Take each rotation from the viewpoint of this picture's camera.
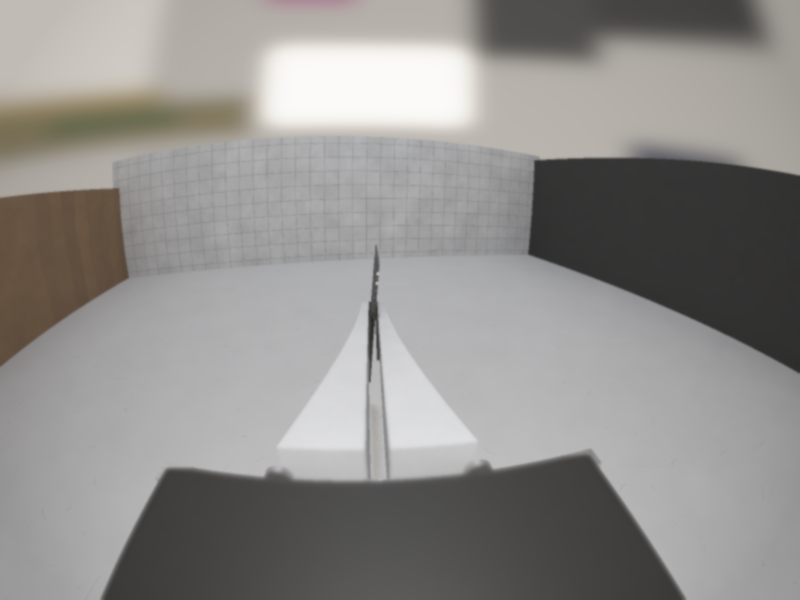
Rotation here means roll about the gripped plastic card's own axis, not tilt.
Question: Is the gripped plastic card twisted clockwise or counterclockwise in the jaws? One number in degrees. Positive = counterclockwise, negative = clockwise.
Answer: -5
